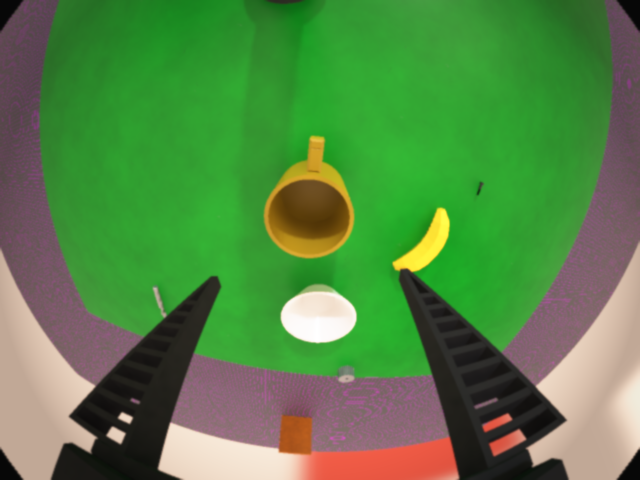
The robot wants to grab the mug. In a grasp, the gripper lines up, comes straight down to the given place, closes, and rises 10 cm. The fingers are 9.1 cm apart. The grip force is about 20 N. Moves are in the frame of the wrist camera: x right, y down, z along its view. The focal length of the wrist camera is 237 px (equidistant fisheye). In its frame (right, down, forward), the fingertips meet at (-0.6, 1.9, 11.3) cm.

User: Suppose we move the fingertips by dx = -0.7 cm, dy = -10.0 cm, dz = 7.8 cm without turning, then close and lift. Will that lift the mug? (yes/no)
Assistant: yes

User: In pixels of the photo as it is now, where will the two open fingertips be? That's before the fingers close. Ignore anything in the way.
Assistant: (252, 149) and (357, 142)
